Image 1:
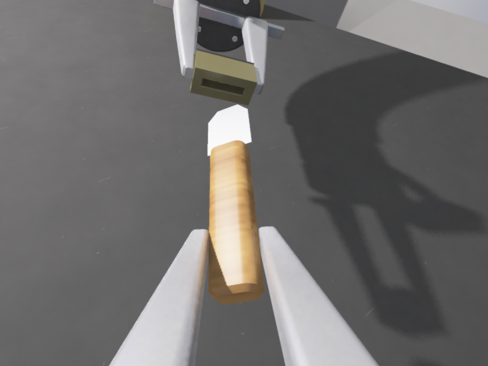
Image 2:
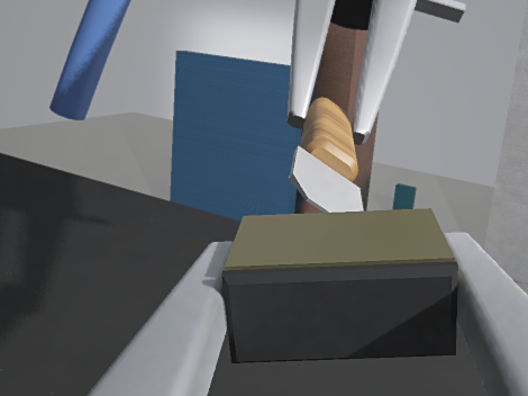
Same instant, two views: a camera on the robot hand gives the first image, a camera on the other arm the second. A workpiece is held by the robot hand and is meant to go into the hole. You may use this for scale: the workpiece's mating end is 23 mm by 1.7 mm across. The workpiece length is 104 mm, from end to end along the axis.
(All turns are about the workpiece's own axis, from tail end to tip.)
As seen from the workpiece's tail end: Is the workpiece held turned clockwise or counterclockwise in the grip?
counterclockwise
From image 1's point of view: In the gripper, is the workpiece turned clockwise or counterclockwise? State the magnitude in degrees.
20° counterclockwise
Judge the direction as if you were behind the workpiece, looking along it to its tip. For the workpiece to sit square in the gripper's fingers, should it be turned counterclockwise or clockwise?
clockwise
